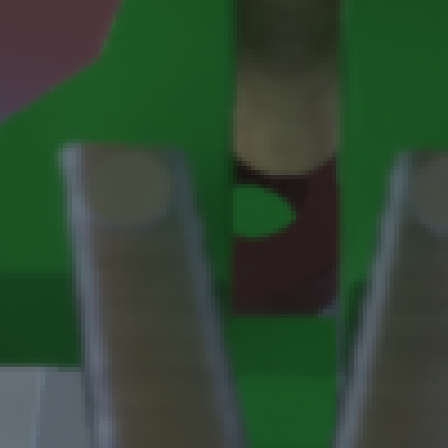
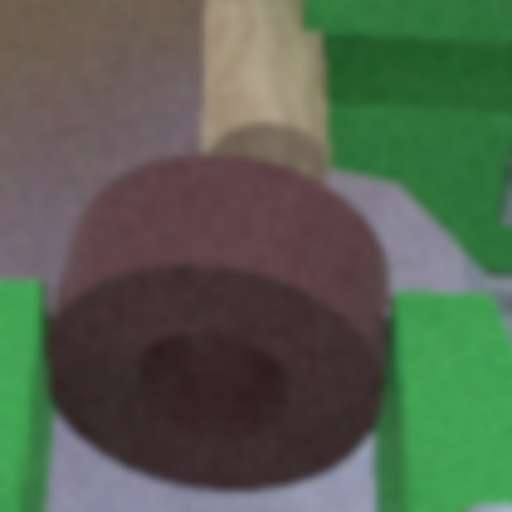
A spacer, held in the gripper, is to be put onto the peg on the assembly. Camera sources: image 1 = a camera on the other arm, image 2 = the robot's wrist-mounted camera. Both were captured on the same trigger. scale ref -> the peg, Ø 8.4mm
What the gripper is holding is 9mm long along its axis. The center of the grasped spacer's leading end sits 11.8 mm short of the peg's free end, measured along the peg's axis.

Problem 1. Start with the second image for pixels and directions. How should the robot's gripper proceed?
Swing the spacer's back end 6 deg right and 3 deg to the far side, pivoting on its leading end. Shift the spacer 2.4 mm right and 2.7 mm to the far side. Then guide it straight on.
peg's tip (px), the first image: (284, 127)
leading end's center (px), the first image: (250, 185)
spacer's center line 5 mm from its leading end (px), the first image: (248, 212)
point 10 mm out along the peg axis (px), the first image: (282, 200)
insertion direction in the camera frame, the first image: [-0.01, -0.59, -0.81]
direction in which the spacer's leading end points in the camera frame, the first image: [0.03, -0.50, -0.86]
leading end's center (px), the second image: (228, 273)
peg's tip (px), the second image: (265, 169)
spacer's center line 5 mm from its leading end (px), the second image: (219, 334)
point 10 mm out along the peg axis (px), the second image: (267, 281)
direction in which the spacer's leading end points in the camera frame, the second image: [0.14, -0.78, 0.61]
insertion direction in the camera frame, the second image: [0.03, -0.81, 0.58]
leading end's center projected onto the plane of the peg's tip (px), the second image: (229, 139)
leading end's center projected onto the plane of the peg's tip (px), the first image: (250, 100)
